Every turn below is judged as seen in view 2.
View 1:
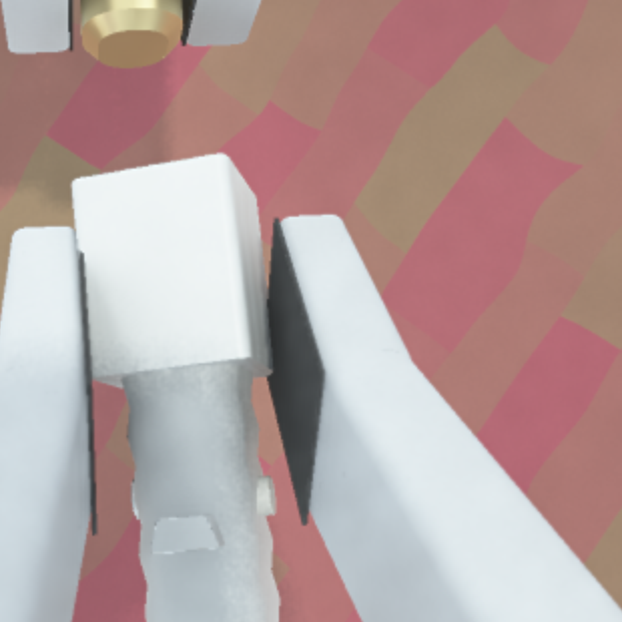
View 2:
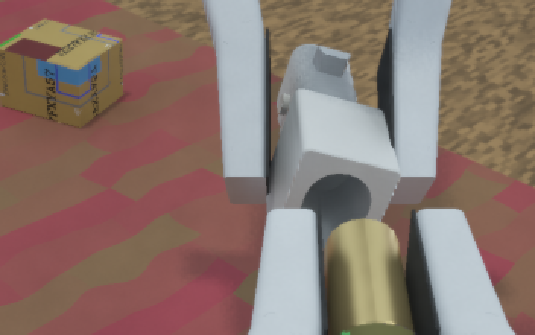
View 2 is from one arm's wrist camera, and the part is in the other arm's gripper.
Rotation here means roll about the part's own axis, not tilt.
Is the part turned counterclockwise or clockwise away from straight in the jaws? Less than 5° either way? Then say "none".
Clockwise
